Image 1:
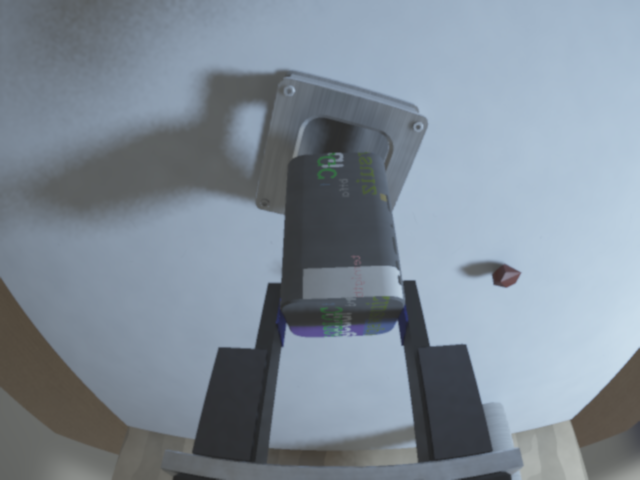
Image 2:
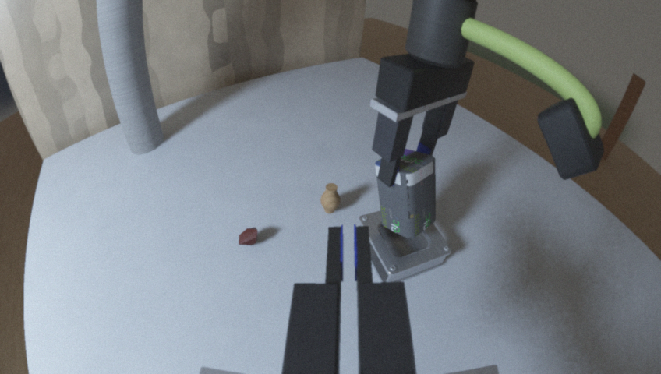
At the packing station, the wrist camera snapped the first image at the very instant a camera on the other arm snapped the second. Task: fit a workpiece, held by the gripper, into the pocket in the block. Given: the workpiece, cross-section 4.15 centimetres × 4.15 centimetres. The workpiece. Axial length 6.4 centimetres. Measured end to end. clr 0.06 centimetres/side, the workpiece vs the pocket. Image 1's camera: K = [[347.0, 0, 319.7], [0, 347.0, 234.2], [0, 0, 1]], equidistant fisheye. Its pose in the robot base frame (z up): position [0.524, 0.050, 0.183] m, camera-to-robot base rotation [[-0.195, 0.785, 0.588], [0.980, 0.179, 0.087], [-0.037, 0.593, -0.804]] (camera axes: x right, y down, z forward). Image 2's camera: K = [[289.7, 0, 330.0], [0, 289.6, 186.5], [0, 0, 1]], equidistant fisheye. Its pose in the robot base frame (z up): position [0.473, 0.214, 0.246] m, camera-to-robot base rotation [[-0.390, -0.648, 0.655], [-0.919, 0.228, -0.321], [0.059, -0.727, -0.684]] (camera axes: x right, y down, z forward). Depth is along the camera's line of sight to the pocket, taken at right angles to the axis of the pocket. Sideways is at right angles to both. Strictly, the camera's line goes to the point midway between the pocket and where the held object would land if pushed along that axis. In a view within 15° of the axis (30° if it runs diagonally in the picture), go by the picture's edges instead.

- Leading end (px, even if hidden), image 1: (336, 184)
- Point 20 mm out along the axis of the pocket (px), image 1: (340, 184)
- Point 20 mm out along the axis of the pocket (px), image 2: (410, 221)
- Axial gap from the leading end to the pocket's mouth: 16.8 mm
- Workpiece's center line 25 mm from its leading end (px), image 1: (338, 230)
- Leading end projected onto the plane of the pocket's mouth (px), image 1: (336, 169)
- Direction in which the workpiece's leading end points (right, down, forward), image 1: [-0.01, -0.84, 0.54]
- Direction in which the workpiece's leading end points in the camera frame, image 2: [0.18, 0.87, 0.46]
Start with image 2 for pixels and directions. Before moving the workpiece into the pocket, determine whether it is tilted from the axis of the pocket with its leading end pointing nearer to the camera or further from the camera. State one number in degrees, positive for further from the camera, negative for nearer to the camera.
-7.9
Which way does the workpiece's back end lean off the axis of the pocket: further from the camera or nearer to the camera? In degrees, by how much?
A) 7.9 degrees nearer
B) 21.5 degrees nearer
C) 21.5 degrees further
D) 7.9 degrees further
D
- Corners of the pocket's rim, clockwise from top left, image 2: (376, 224), (411, 214), (432, 244), (396, 257)
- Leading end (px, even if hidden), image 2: (408, 221)
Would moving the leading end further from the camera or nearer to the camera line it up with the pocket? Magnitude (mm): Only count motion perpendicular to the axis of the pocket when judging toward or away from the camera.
2.5 mm nearer
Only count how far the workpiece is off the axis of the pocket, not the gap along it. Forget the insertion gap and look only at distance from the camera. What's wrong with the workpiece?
Too far from the camera.
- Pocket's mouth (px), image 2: (404, 234)
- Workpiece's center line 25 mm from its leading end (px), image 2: (407, 199)
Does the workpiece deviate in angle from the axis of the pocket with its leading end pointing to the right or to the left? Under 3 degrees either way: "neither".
Right
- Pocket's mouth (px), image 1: (339, 165)
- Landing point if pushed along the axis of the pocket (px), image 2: (404, 232)
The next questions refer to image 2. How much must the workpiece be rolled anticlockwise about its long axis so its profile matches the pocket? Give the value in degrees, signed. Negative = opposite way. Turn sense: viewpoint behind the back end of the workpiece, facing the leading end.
-17.4
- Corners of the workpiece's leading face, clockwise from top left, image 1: (287, 155), (383, 151), (376, 209), (297, 212)
